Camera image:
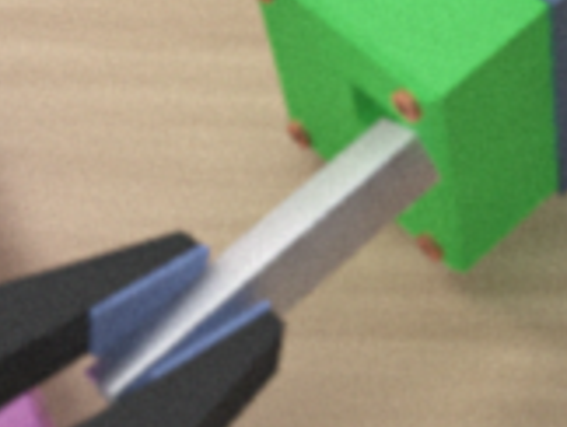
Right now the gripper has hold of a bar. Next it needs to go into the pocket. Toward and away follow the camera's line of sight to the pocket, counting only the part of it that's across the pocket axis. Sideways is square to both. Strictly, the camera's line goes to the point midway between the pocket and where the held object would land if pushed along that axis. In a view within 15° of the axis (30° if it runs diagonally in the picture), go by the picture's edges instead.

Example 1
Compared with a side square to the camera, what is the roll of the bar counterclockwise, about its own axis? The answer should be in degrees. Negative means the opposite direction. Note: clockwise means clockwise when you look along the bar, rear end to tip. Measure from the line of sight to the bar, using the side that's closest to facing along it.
-33.0
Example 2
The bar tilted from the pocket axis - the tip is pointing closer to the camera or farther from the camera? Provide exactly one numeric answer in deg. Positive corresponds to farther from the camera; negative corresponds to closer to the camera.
0.0
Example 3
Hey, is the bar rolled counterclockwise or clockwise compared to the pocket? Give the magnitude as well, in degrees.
Counterclockwise, 28.9°
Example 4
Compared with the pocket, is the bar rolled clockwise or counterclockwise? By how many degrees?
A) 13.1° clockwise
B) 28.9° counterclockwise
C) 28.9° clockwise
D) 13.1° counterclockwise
B
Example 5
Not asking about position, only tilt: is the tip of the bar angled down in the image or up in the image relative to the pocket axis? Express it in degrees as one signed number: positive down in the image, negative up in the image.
0.0
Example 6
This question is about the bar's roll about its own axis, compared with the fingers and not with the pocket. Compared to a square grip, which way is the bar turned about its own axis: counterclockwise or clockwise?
Counterclockwise
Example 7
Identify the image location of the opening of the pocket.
(376, 118)
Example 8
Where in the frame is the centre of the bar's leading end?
(411, 149)
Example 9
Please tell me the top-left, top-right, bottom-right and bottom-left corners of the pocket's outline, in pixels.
(348, 77), (398, 118), (405, 158), (356, 118)
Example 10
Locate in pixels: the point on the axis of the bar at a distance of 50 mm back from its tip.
(163, 362)
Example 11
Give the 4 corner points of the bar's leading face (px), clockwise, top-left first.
(381, 117), (416, 132), (442, 180), (407, 164)
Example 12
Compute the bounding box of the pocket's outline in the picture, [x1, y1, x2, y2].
[348, 77, 405, 158]
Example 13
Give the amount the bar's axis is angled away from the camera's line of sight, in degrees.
71.4°
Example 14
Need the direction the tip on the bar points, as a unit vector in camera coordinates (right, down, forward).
[0.69, -0.58, 0.43]
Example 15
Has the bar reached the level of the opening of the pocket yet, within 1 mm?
Yes
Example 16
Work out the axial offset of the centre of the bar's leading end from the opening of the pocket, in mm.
0 mm
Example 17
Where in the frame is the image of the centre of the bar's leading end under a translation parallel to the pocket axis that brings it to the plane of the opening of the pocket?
(412, 148)
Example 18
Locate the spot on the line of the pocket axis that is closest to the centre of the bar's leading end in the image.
(376, 119)
